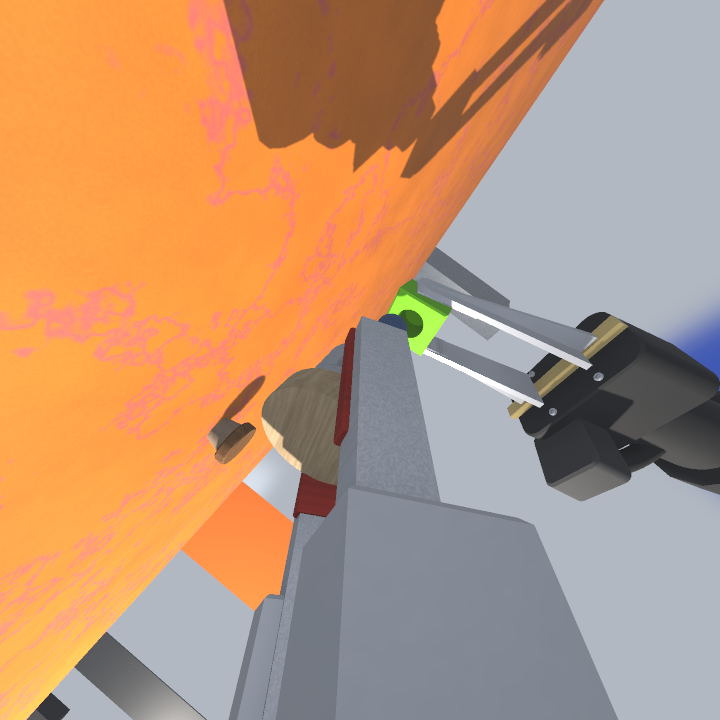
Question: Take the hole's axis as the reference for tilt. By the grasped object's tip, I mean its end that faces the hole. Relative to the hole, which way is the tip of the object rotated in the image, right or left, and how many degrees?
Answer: Left, 5 degrees

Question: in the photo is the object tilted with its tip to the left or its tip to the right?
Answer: left

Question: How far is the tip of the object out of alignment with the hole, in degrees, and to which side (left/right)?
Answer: 5 degrees, left

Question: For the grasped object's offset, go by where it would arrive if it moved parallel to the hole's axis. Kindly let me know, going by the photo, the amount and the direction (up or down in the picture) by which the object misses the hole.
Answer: Up, 3 mm

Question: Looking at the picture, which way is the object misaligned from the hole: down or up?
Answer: Up

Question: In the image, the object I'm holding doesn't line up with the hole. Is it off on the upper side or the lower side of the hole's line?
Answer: upper

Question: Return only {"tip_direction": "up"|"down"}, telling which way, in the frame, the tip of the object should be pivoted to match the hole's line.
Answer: {"tip_direction": "down"}

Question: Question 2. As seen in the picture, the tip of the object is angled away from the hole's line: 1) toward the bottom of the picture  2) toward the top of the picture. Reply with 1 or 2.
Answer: 2

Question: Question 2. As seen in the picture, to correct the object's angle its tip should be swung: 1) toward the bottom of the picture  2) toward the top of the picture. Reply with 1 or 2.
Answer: 1

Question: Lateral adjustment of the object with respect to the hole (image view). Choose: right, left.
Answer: Right
